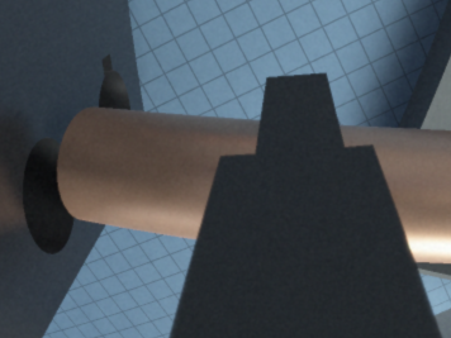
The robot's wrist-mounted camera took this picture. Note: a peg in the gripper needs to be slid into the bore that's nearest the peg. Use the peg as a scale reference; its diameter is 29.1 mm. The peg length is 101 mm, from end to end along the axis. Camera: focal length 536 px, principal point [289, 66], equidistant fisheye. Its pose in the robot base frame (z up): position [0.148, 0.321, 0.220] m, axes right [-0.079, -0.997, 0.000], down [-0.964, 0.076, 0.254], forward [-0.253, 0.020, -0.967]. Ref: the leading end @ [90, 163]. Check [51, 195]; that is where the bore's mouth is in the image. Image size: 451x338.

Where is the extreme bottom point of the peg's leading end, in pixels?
[86, 219]

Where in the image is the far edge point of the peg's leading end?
[117, 165]

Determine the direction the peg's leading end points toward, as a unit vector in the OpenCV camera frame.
[-0.98, -0.04, 0.20]

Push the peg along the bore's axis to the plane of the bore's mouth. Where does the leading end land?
[56, 164]

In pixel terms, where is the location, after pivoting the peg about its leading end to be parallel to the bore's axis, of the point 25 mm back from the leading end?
[184, 159]

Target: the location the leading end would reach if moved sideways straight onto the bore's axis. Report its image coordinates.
[86, 195]

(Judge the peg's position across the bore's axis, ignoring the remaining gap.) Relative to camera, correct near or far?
Near

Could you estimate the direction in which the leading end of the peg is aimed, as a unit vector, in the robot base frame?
[0.07, 0.98, -0.21]

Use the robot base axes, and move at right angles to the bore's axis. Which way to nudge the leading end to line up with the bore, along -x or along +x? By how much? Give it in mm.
6 mm -x

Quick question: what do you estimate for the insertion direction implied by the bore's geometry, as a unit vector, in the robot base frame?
[0.00, 1.00, 0.00]

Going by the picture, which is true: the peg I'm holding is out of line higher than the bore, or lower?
higher

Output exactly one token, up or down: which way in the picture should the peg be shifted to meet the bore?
down

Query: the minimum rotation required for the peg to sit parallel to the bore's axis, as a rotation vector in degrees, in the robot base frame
[12, 0, 4]

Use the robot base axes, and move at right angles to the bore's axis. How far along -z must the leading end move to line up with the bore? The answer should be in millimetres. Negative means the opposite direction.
-7

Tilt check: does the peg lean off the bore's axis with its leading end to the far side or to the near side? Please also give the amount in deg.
9.1 deg to the far side

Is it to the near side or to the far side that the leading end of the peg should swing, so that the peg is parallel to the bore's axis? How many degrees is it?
9.1 deg to the near side
